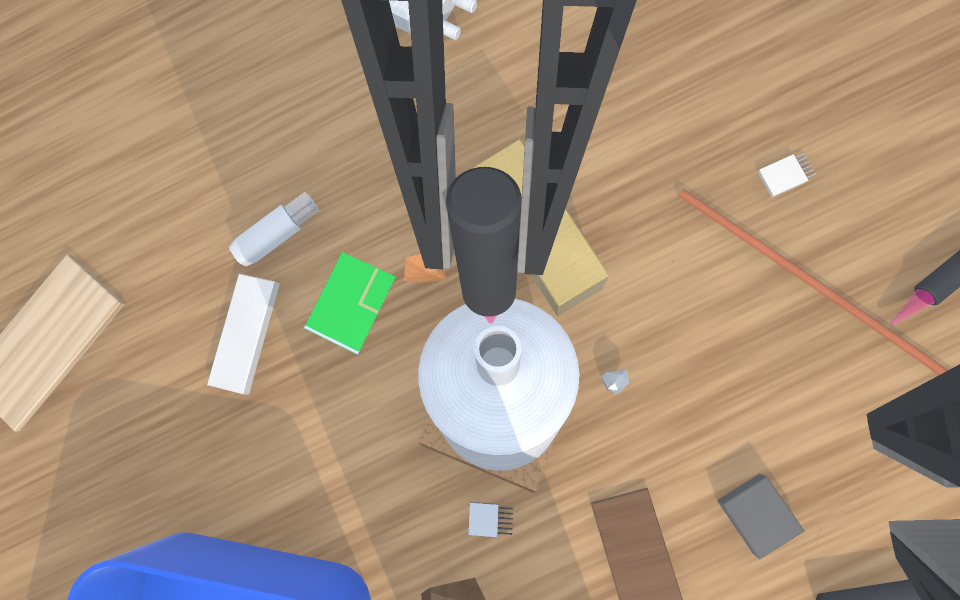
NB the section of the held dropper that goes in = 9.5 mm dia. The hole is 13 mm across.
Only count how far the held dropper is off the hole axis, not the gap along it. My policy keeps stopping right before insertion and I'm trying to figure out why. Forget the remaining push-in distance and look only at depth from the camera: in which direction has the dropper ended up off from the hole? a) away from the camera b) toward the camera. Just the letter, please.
b

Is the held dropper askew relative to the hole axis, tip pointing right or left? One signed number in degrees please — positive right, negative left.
0

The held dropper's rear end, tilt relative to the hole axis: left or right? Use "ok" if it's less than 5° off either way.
ok

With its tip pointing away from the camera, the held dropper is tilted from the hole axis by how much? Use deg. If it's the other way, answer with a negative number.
0

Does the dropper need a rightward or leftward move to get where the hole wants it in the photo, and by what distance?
Rightward, 1.8 mm

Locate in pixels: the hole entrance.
[497, 348]

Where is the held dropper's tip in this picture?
[490, 320]

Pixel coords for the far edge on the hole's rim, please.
[496, 330]

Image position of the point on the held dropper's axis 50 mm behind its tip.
[486, 244]

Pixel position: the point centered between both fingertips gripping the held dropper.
[486, 252]

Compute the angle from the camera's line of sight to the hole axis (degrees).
15°

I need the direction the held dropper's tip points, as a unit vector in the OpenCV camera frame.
[0.04, 0.34, 0.94]

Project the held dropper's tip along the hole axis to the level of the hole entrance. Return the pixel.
[492, 356]

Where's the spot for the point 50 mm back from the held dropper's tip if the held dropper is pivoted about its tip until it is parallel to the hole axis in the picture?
[486, 244]
